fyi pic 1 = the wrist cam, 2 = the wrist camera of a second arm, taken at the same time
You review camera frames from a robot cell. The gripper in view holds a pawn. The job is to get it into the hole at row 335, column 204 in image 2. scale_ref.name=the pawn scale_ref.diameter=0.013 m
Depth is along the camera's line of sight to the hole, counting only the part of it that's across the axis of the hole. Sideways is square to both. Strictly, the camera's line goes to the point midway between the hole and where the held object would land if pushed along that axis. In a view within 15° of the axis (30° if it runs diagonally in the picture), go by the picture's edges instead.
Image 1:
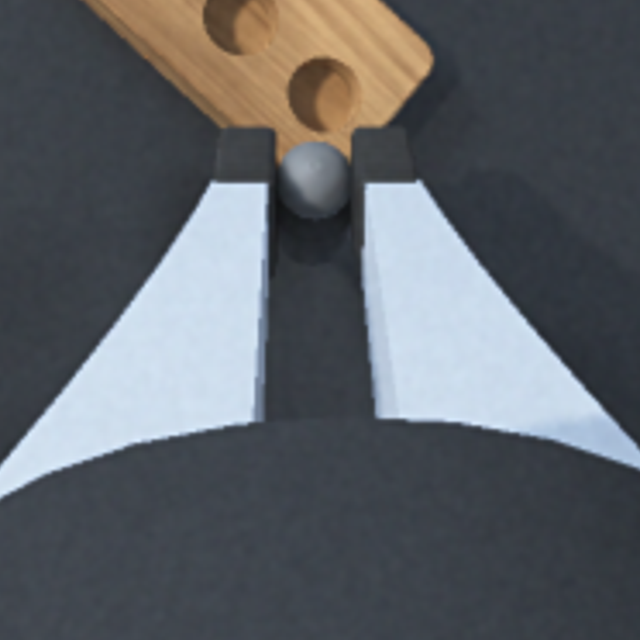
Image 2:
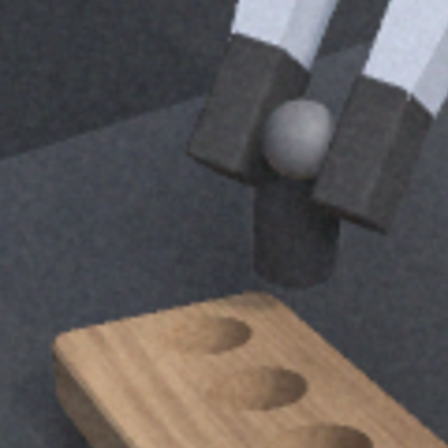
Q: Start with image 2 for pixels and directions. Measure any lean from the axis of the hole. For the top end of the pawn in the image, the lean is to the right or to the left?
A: right

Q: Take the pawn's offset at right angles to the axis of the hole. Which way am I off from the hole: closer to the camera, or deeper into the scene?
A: Deeper into the scene.

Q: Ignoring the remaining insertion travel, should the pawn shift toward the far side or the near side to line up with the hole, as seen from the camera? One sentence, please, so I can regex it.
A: It should shift toward the near side.

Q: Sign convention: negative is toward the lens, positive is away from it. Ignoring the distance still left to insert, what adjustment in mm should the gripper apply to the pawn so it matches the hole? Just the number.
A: -19.5

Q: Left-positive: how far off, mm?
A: -14.1 mm

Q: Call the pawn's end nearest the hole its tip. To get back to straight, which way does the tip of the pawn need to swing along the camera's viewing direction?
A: Toward the camera

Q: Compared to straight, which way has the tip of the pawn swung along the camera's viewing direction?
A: Away from the camera
